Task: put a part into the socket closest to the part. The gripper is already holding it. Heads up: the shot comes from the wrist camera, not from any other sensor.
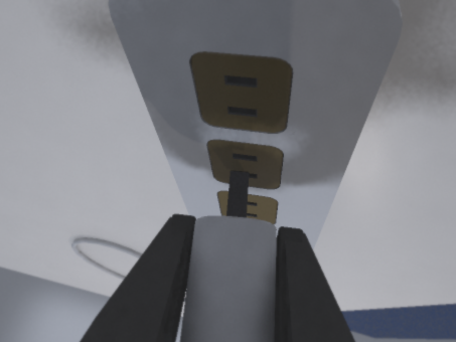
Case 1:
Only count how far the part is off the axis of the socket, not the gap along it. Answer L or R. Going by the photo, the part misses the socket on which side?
L
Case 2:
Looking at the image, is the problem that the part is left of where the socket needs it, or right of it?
It's left of it.
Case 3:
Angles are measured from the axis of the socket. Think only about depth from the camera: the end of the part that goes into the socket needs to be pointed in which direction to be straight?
Away from the camera
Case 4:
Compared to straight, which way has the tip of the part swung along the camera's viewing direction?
Toward the camera
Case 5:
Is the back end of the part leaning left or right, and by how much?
Right, 6°
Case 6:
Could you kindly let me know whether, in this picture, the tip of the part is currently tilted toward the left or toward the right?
The tip is tilted toward the left.
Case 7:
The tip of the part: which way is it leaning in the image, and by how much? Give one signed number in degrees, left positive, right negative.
6°
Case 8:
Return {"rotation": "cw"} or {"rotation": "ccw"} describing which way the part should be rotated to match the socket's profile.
{"rotation": "ccw"}
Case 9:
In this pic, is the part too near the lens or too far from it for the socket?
Too far
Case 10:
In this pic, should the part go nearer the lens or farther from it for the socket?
Nearer
